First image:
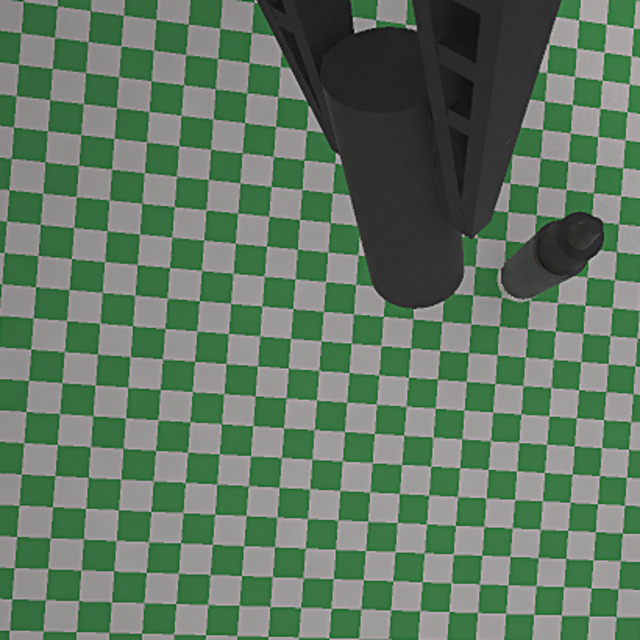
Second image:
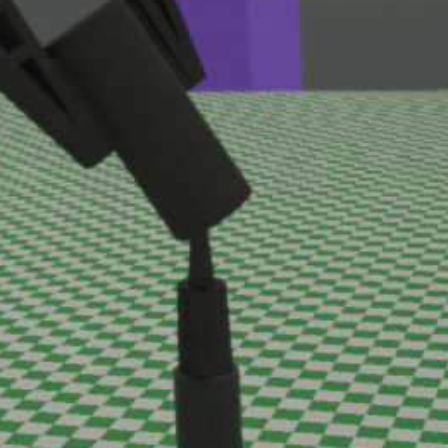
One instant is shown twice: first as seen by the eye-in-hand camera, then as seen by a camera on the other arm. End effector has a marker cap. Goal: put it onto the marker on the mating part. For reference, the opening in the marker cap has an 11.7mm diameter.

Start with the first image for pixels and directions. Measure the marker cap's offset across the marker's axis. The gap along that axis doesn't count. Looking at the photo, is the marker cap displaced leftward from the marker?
Yes
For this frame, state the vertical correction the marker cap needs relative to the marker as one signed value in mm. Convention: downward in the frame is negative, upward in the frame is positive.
+10 mm
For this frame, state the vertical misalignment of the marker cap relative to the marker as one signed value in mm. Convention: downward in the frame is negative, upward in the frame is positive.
-10 mm
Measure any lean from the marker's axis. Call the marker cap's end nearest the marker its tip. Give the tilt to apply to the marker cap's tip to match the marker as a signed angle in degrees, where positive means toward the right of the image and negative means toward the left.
-7°
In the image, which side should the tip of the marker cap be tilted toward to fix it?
Left
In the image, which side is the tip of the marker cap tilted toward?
Right
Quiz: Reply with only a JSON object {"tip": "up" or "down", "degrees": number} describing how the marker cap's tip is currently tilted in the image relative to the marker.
{"tip": "down", "degrees": 30}
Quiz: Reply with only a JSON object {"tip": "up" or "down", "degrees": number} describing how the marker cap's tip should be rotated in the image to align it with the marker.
{"tip": "up", "degrees": 30}
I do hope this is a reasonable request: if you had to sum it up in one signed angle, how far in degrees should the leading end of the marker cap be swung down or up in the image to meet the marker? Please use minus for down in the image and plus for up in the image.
+30°
